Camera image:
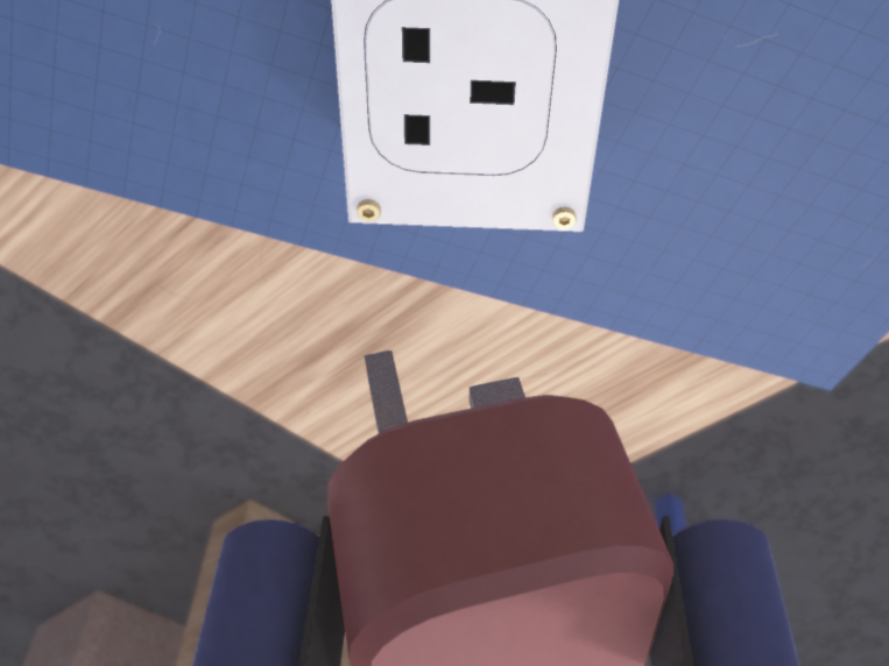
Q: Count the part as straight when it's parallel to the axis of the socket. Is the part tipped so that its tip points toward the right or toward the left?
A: Its tip points toward the left.
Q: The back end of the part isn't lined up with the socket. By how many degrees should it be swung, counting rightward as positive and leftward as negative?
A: -15°
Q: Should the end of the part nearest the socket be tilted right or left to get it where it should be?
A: right
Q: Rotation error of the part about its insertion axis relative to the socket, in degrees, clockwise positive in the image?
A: -3
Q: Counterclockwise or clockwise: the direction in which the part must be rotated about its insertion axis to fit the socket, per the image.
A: clockwise
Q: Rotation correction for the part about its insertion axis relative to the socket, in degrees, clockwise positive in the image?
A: +3
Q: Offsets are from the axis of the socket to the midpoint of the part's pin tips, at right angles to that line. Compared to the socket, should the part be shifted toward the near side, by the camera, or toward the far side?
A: Toward the near side, 2.3 mm.
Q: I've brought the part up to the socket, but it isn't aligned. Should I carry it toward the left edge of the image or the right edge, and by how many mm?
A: The left edge, 0.7 mm
